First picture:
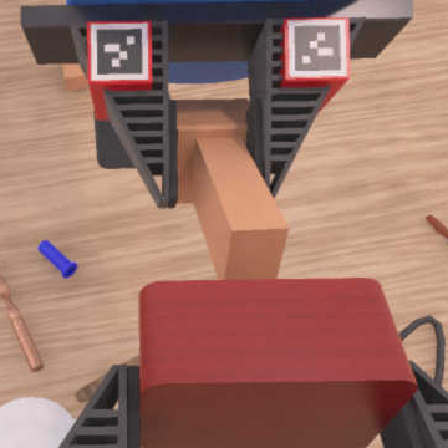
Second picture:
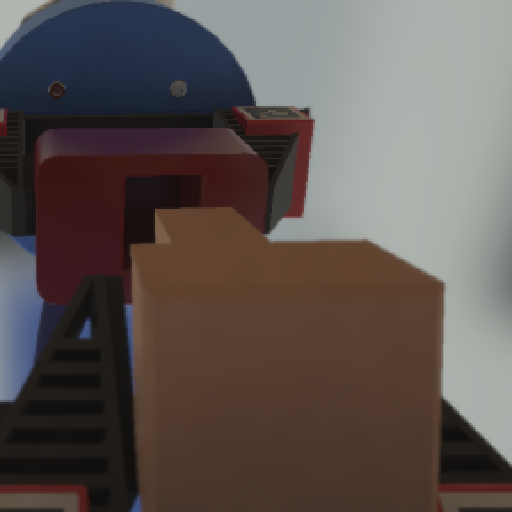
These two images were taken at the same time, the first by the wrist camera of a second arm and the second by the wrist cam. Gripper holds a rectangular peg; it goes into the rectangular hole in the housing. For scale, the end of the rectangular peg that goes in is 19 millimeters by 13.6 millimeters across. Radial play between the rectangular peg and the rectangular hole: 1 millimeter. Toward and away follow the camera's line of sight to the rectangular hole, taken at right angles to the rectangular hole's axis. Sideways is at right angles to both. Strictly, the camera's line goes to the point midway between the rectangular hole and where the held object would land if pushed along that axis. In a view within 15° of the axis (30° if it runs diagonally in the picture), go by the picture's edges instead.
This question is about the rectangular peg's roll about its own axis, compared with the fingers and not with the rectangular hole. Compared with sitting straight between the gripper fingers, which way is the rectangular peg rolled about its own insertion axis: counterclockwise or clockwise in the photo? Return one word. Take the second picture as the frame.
counterclockwise
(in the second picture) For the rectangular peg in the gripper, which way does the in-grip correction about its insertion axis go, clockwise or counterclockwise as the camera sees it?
clockwise
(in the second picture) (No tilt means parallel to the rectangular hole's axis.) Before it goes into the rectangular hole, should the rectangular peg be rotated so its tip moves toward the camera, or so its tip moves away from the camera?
It should be rotated so its tip moves toward the camera.
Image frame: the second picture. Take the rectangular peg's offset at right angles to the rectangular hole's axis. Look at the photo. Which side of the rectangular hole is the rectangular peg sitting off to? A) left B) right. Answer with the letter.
B
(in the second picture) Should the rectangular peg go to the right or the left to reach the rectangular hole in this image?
The left
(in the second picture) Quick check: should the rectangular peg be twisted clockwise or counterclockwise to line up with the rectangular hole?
clockwise
